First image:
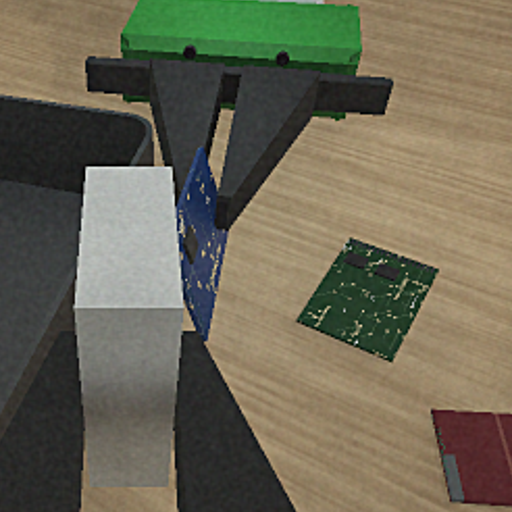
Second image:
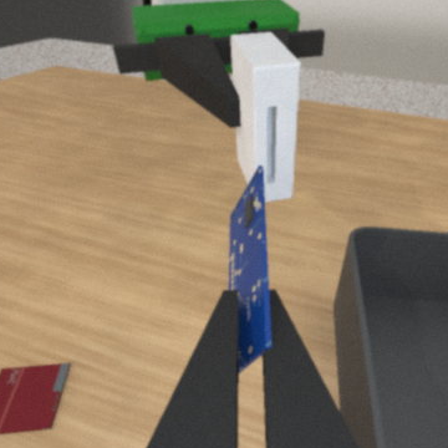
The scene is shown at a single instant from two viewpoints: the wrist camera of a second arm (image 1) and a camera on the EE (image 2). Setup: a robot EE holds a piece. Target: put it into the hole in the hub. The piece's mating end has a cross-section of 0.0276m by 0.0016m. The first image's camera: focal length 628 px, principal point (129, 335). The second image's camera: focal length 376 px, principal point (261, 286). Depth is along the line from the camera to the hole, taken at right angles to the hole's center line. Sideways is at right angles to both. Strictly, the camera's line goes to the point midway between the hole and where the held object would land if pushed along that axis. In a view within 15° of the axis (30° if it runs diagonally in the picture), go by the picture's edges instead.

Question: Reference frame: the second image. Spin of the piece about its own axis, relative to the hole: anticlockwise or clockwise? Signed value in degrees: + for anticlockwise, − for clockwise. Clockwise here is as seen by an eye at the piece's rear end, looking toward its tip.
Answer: -24

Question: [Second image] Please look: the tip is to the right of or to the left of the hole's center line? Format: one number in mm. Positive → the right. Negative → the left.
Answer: -15.5

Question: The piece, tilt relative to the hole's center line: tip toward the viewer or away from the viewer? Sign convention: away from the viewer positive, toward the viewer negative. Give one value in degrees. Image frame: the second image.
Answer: -6

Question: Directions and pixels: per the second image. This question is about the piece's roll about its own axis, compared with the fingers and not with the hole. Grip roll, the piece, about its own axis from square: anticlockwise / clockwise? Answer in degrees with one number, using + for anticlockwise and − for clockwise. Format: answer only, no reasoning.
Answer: -24

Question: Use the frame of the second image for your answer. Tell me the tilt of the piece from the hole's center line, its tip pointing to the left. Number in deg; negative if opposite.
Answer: -15

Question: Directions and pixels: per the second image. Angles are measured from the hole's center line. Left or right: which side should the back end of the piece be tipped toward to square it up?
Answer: Right

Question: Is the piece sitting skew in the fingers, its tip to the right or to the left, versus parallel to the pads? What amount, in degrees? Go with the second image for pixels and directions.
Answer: 0 deg

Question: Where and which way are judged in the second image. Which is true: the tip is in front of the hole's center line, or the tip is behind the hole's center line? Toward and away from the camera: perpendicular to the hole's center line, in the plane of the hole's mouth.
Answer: behind

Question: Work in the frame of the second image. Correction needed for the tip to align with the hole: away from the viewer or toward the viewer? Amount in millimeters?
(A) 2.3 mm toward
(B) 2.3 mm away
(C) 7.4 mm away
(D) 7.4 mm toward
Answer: D
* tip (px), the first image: (185, 296)
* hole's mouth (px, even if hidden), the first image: (136, 274)
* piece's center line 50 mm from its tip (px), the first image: (208, 209)
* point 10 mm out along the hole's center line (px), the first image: (136, 245)
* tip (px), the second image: (245, 192)
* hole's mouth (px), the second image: (271, 147)
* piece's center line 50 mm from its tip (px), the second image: (246, 311)
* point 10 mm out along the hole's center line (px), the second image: (279, 161)
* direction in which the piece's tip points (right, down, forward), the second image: [-0.03, -0.85, 0.53]
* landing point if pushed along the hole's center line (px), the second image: (241, 183)
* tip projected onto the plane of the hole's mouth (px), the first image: (187, 316)

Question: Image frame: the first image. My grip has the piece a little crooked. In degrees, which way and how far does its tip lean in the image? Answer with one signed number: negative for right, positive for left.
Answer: 11°

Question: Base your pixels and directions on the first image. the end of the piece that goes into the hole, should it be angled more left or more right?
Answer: right
